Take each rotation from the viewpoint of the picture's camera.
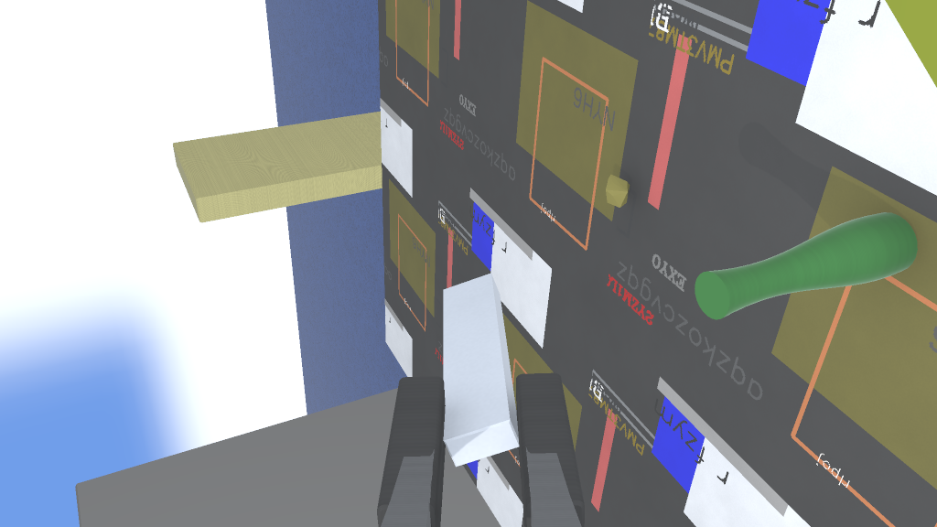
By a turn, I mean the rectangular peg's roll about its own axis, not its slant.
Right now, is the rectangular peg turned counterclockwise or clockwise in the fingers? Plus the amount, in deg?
18° counterclockwise
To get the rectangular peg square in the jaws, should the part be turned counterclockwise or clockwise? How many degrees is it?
18° clockwise
